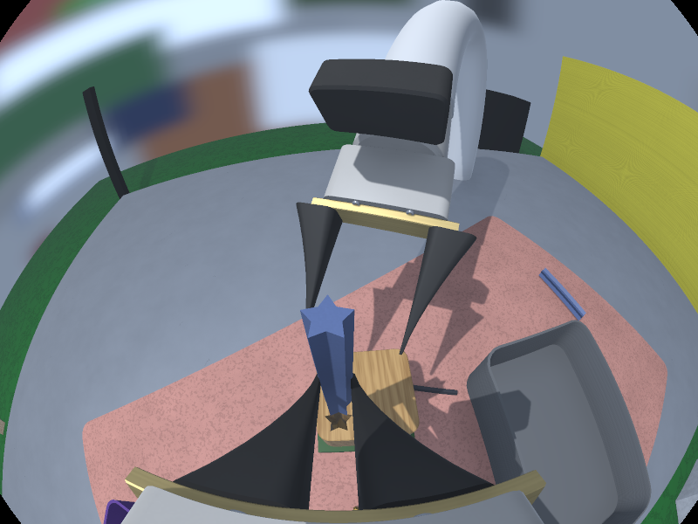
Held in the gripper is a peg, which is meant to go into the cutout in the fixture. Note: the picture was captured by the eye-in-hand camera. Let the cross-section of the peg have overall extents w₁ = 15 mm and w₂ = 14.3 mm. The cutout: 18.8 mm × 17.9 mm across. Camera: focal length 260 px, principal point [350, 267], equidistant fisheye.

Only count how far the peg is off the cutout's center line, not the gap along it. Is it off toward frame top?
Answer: Yes
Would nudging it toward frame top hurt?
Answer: Yes
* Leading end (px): [338, 405]
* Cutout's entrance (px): [338, 419]
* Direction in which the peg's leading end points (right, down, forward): [0.00, 0.71, 0.71]
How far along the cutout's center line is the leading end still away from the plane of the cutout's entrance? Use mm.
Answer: Hard to tell from nearly end-on: probably 18 to 38 mm. A look from the side would settle it.
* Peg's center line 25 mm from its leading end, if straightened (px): [335, 392]
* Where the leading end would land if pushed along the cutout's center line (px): [341, 416]
